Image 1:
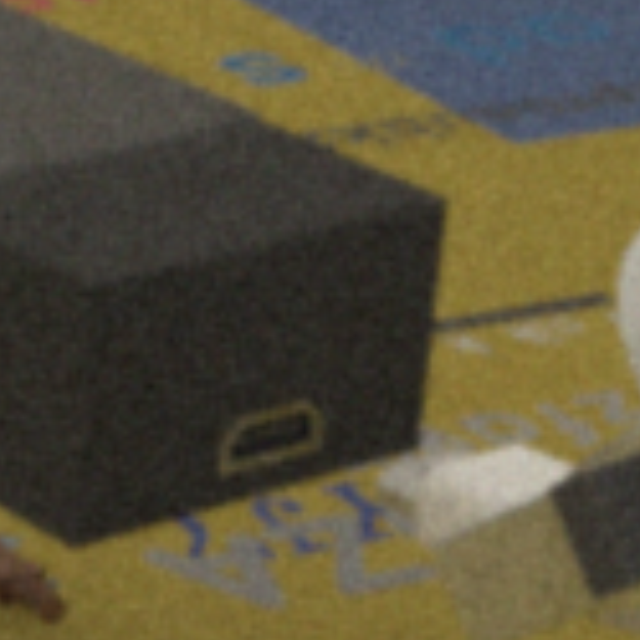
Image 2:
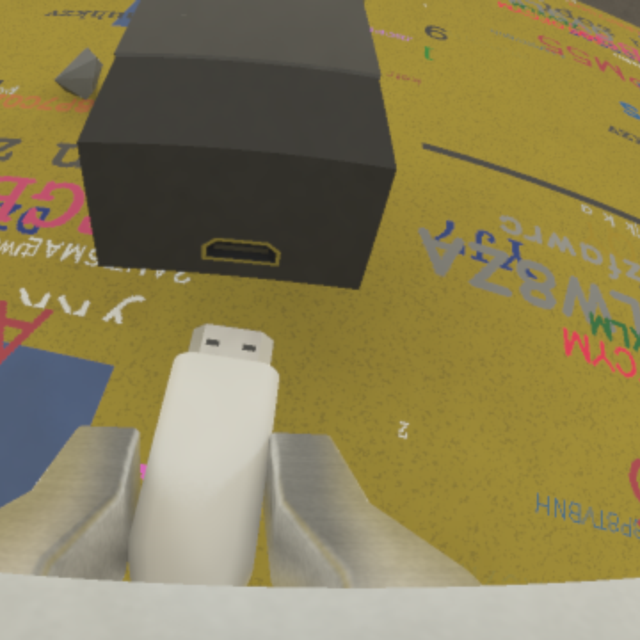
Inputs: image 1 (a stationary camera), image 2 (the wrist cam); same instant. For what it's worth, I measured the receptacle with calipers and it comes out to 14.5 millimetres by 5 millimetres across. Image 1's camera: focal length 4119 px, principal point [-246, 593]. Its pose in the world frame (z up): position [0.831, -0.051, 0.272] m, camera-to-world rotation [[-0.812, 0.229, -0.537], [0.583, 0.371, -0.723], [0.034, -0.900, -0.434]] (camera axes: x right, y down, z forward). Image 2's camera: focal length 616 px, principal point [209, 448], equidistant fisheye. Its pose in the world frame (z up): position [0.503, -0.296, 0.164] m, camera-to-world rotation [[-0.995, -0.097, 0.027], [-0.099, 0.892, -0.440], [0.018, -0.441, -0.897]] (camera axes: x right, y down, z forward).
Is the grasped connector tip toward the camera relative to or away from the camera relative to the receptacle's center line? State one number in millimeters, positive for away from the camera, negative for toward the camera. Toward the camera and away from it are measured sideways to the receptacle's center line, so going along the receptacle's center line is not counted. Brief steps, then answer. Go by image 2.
Image 2: leading end at [233, 335], receptacle at [241, 251]
Image 1: leading end at [420, 474], receptacle at [271, 435]
Let g be the gap along the axis, d the offset away from image 2's camera, and s the offset to the right in image 2
s ≈ 0.1 mm
In image 2 it looks 14.8 mm out along the axis: 0.71 g + 0.7 d = 14.8
In image 1 it looks -3.9 mm across the axis (down is positive): 0.86 d - 0.51 s = -3.9
Solving: g = 25.3 mm, d = -4.5 mm
Final answer: -4.5

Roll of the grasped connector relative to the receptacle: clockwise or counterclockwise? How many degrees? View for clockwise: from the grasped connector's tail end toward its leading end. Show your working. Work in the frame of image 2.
Across its leading end, its midline runs from [194, 329] to [273, 341]
Matched to the receptacle, that would run from [194, 329] to [273, 341]
So it's rolled about 0°
Final answer: 0°

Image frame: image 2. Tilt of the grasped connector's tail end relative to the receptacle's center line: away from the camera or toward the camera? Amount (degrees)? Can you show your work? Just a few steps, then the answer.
If it were straight, the grasped connector would be seen about 53° from end-on
It's seen about 48° from end-on
Its tail end leans 53 - 48 = 5° toward the camera, so its leading end points away from the camera
Final answer: Toward, 5°

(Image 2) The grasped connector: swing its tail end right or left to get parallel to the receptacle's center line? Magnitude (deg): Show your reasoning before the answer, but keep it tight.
Leading end at [233, 335]
30 mm back along its center line: [204, 485]
If it were straight, that would be at [217, 495]
The difference has a component of 14.0 px left
At about 6.7 px/mm, that's 14.0 / 6.7 = 2.1 mm
Its tail end leans asin(2.1 / 30) = 4° that way, so its leading end points right
Final answer: Right, 4°
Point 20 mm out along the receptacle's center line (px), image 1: [385, 493]
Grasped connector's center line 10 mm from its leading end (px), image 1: [477, 497]
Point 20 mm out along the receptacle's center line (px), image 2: [233, 327]
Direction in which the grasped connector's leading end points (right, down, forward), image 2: [0.16, -0.84, 0.52]
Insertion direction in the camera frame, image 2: [0.10, -0.89, 0.44]
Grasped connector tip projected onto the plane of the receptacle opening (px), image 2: [243, 236]
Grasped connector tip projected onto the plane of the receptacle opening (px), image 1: [276, 401]
